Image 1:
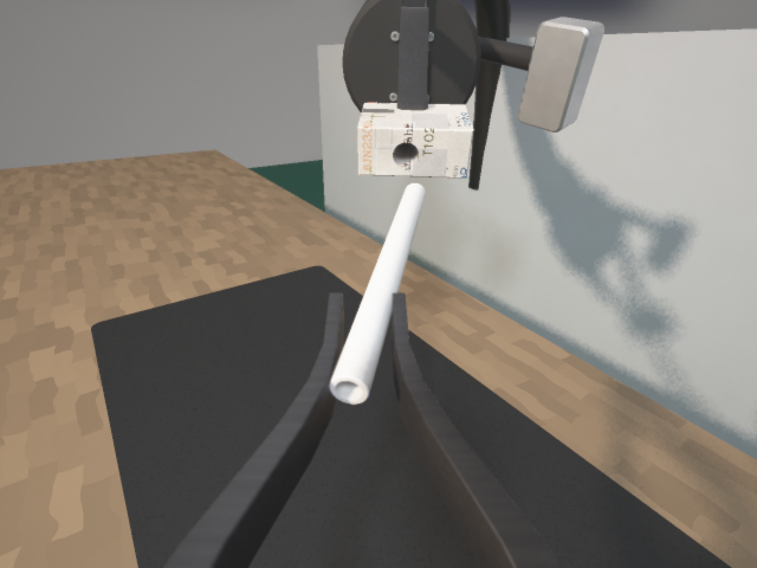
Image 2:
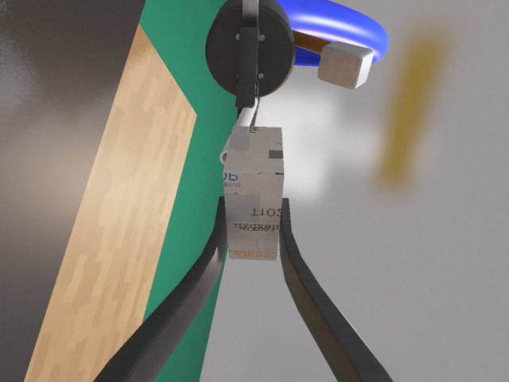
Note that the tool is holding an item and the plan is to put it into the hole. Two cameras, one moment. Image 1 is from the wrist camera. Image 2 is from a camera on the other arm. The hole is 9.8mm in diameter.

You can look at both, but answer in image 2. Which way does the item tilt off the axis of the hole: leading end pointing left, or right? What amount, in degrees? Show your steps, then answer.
Leading end at (228, 158)
50 mm back along its center line: (243, 122)
If it were straight, that would be at (238, 110)
The difference has a component of 6.4 px right
At about 1.72 px/mm, that's 6.4 / 1.72 = 3.7 mm
Its back end leans asin(3.7 / 50) = 4° that way, so its leading end points left
Answer: Left, 4 degrees
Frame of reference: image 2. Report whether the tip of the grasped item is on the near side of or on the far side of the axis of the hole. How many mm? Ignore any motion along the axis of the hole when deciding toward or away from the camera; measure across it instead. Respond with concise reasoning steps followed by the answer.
Image 2: leading end at (228, 158), hole at (254, 175)
Image 1: leading end at (415, 193), hole at (405, 155)
Let g be the gap along the axis, d the offset away from image 2's camera, and s the offset to the right in image 2
s ≈ -12.6 mm
In image 2 it looks 6.8 mm out along the axis: 0.6 g - 0.8 d - 0.07 s = 6.8
In image 1 it looks 3.8 mm across the axis (right is positive): -0.99 d - 0.1 s = 3.8
Solving: g = 6.4 mm, d = -2.6 mm
Answer: Near side, 2.6 mm
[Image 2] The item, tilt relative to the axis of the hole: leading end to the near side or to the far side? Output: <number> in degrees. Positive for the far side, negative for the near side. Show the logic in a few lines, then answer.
Leading end at (228, 158)
50 mm back along its center line: (243, 122)
If it were straight, that would be at (238, 110)
The difference has a component of 10.6 px to the far side
At about 1.59 px/mm, that's 10.6 / 1.59 = 6.7 mm
Its back end leans asin(6.7 / 50) = 8° that way, so its leading end points to the near side
Answer: -8
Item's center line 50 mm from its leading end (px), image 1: (392, 261)
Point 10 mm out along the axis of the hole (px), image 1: (405, 166)
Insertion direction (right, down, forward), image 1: [0.06, -0.62, 0.79]
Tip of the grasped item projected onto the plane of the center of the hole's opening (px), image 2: (226, 166)
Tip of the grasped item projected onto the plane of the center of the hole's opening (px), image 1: (415, 185)
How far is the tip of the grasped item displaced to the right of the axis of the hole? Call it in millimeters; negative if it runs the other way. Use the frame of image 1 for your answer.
3.5
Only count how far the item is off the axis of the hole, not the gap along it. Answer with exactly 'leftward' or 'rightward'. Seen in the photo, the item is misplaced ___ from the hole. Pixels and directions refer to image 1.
rightward
